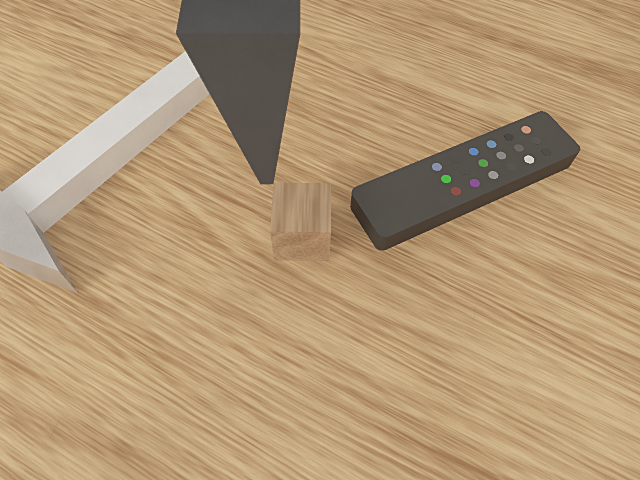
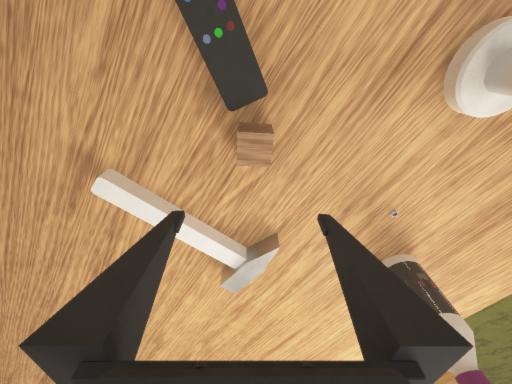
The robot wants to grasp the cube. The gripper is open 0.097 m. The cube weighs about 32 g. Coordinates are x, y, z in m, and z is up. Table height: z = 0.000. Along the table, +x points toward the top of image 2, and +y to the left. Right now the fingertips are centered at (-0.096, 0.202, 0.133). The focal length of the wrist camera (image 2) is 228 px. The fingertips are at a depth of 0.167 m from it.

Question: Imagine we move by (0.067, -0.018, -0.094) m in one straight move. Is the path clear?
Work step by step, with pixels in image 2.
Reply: Path of the gripper's tip: (252, 214) to (270, 95)
Height above the table: 0.133 m to 0.039 m
Nothing is in the way.
Answer: Yes.

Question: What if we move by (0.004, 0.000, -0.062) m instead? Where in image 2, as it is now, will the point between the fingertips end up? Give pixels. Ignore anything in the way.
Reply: (251, 172)

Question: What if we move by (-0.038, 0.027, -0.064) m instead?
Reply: (226, 207)

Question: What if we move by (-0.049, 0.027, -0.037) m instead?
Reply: (225, 231)

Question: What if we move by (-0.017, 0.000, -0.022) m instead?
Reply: (252, 214)

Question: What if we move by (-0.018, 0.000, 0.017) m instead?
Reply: (252, 249)

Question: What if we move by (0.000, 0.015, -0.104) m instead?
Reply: (238, 158)

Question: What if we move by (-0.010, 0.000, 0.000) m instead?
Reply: (252, 225)

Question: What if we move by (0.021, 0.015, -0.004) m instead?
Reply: (230, 187)
